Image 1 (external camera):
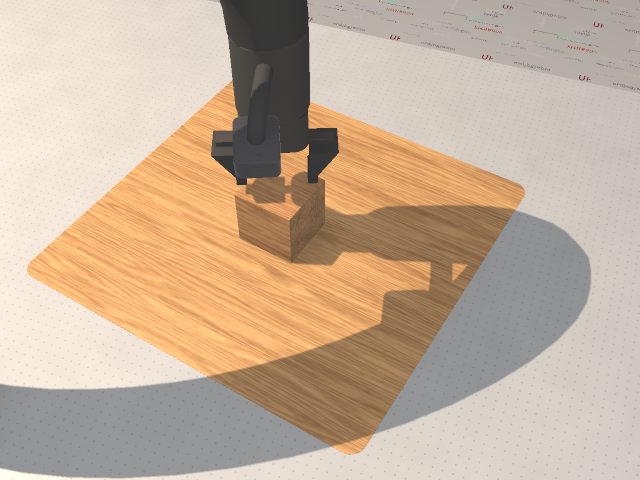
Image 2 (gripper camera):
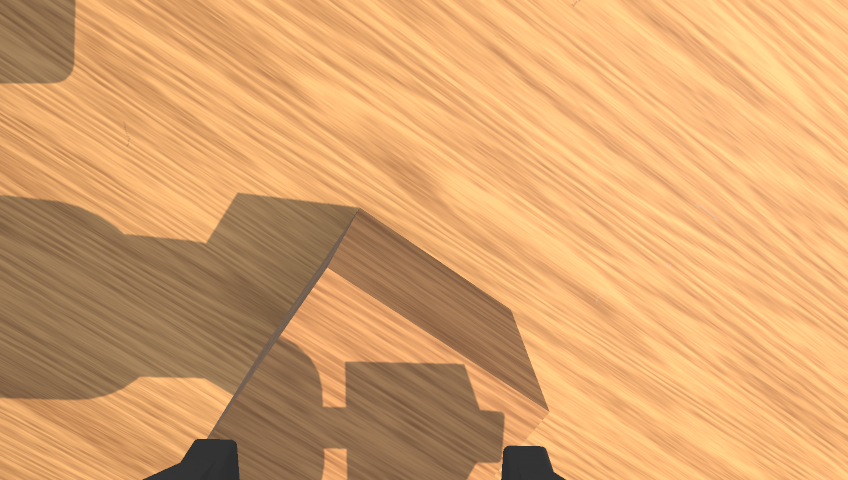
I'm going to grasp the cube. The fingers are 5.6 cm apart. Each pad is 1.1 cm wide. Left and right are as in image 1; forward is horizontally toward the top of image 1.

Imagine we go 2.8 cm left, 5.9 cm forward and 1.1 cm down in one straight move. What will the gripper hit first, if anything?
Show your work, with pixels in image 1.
Path of the gripper's tip: (277, 179) to (251, 145)
Height above the table: 7.2 cm to 6.1 cm
Nothing is in the way.
Answer: Nothing
